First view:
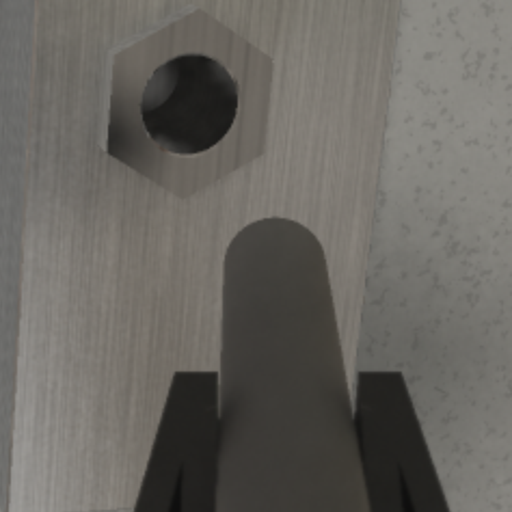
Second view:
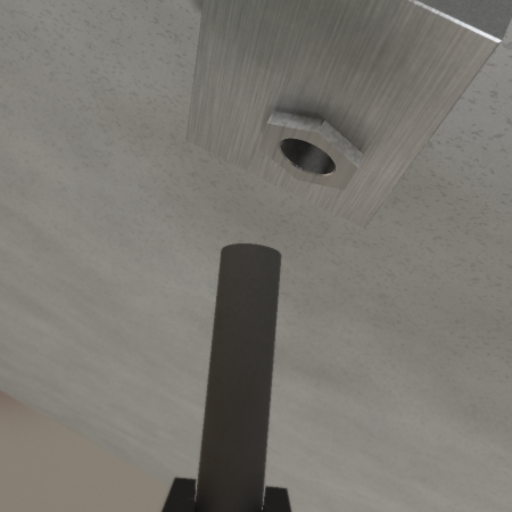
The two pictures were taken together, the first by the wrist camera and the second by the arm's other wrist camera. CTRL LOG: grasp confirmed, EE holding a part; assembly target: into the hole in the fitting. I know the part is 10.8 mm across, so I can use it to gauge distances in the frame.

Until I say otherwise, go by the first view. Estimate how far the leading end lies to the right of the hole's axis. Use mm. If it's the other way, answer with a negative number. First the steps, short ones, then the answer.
Leading end at (274,267), hole at (191,105)
Gap along the axis ≈ 27.6 mm
Pushed straight in, it lands at (188,196)
Its miss has a component of 3.0 px to the left
Scale that way ≈ 7.98 px/mm
Offset = 3.0 / 7.98 = 0.4 mm
Answer: -0.4
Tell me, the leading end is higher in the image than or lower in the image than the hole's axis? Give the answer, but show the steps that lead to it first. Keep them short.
Leading end at (274,267), hole at (191,105)
Gap along the axis ≈ 27.6 mm
Pushed straight in, it lands at (188,196)
Its miss has a component of 90.6 px toward the bottom of the picture
Scale that way ≈ 8.14 px/mm
Offset = 90.6 / 8.14 = 11.1 mm
Answer: Lower
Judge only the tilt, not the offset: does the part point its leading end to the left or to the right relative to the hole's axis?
Right
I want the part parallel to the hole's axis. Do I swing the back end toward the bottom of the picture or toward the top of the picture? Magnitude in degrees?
2 deg down
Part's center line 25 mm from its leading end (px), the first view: (280,347)
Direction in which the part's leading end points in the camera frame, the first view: [0.00, -0.30, 0.95]
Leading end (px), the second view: (251,253)
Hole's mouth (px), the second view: (306,157)
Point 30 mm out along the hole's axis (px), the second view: (242,284)
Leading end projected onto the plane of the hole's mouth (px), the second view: (313,131)
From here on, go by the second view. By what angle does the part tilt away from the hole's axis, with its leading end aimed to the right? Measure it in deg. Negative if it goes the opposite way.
-21
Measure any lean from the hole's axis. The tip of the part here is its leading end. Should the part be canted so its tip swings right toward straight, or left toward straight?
Right
